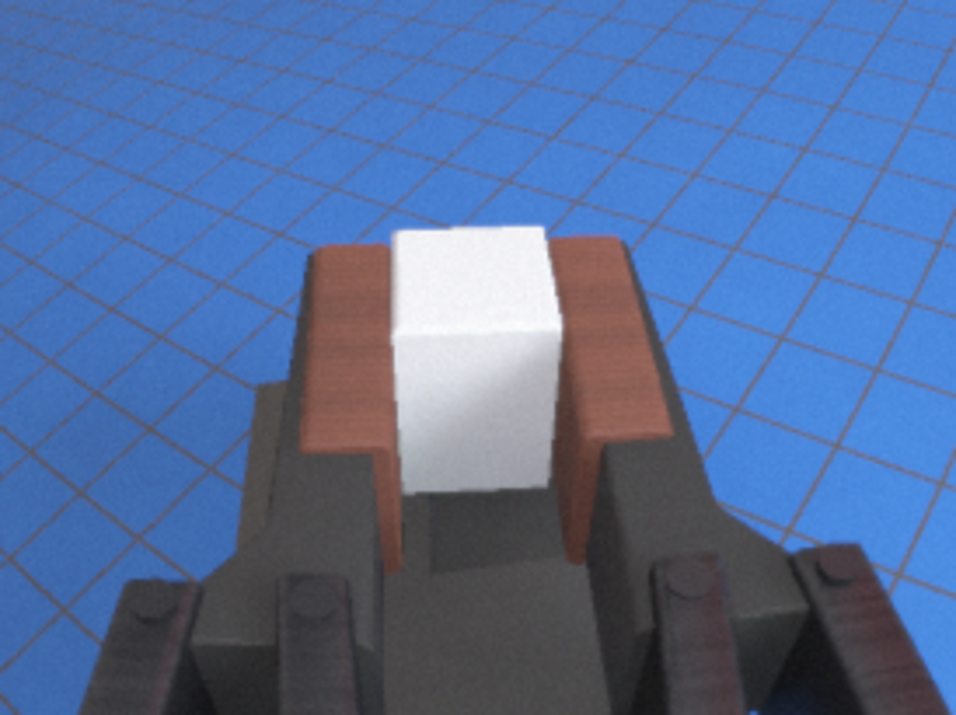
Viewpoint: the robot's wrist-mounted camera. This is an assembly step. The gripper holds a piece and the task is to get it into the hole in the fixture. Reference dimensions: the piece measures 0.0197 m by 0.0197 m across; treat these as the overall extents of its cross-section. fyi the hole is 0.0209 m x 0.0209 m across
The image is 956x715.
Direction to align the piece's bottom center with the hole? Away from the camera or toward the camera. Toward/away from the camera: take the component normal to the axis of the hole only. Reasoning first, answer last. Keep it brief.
Bottom at [471, 439], hole at [502, 503]
Gap along the axis ≈ 6.1 mm
Pushed straight in, it lands at [478, 466]
Its miss has a component of 42.9 px away from the camera
Scale that way ≈ 5.38 px/mm
Offset = 42.9 / 5.38 = 8.0 mm
Answer: Toward
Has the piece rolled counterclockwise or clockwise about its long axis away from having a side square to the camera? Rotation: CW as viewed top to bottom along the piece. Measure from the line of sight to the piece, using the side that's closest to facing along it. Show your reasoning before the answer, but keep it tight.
Across its bottom, its midline runs from [407, 442] to [534, 437]
Square to the camera, that would run from [407, 439] to [534, 440]
So it's rolled about 4° counterclockwise
Answer: Counterclockwise
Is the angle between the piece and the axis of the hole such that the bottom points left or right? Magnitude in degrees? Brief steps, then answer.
Bottom at [471, 439]
30 mm back along its center line: [472, 279]
If it were straight, that would be at [428, 284]
The difference has a component of 43.9 px right
At about 8.13 px/mm, that's 43.9 / 8.13 = 5.4 mm
Its top leans asin(5.4 / 30) = 10° that way, so its bottom points left
Answer: Left, 10°
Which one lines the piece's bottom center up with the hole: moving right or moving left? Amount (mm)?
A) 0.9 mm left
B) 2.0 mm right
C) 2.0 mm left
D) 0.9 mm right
B
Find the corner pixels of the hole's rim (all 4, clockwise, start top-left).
[428, 458], [567, 437], [584, 553], [431, 574]
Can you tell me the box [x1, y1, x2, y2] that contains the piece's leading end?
[406, 391, 540, 491]
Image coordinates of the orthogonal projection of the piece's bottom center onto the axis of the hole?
[496, 478]
